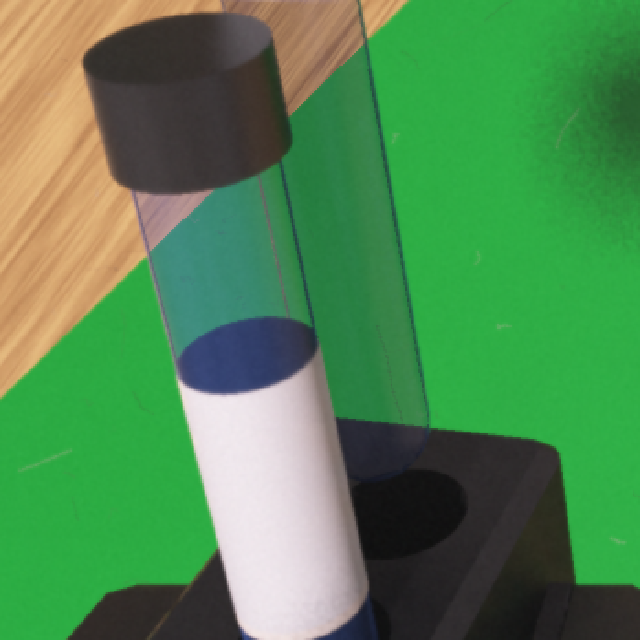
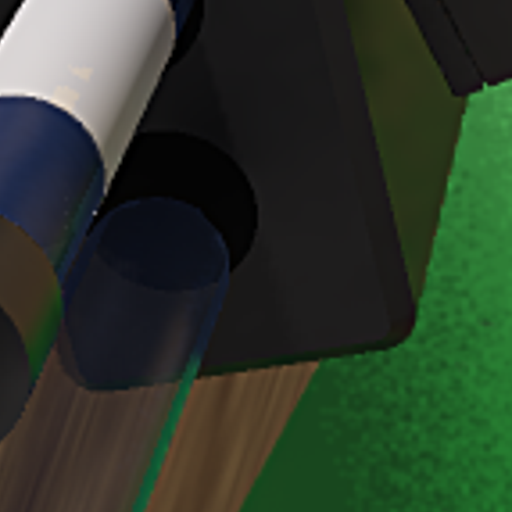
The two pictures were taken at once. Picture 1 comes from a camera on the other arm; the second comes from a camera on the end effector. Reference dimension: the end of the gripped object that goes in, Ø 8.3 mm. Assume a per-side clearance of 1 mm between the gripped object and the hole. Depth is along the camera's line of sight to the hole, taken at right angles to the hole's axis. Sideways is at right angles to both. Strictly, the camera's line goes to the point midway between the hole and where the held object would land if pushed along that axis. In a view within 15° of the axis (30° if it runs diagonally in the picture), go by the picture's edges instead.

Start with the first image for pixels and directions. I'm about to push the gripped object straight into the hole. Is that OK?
Yes. It's lined up and straight, so push it straight in.
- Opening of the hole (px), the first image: (397, 512)
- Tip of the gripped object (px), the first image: (380, 468)
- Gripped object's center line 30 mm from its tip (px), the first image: (310, 100)
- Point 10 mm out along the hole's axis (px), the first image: (377, 403)
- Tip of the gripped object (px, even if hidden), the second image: (167, 240)
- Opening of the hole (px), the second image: (169, 211)
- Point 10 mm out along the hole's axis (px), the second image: (136, 290)
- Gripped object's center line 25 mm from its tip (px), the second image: (74, 459)
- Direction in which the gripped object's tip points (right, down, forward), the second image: [0.02, -0.35, 0.94]
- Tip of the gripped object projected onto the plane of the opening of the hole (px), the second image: (180, 208)
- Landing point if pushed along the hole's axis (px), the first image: (388, 512)
